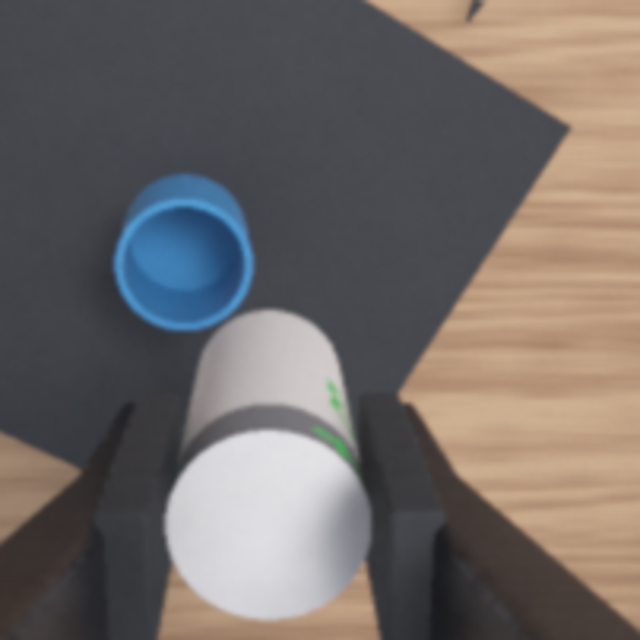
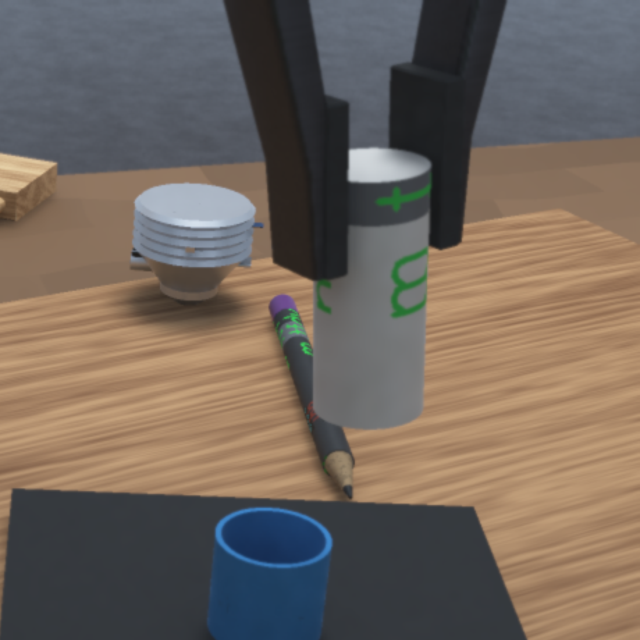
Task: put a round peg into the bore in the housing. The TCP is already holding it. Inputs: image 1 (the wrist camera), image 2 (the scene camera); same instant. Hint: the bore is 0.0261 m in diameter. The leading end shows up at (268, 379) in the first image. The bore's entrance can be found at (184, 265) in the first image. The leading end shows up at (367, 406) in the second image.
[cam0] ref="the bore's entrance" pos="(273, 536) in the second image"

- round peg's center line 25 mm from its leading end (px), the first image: (268, 428)
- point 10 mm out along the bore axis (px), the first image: (183, 279)
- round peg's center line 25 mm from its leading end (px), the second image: (369, 308)
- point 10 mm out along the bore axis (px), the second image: (277, 501)
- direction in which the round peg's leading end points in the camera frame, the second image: [0.05, 0.91, 0.42]
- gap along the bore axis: 37.8 mm
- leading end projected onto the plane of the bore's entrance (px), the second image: (350, 543)
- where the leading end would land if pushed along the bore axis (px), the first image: (256, 312)

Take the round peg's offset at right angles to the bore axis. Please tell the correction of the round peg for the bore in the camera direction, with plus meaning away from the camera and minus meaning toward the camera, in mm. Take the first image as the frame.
-11.8 mm

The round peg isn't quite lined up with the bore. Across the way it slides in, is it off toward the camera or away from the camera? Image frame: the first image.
away

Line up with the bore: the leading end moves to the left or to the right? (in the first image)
left

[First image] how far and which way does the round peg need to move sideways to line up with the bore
14.7 mm left

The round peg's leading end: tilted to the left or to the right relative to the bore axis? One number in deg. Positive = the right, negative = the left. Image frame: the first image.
+4

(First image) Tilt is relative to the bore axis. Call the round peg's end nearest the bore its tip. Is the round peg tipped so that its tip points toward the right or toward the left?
Its tip points toward the right.

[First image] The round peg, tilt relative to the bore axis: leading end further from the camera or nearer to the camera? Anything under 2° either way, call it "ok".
further

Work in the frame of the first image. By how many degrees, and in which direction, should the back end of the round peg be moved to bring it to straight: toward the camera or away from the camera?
5°, away from the camera
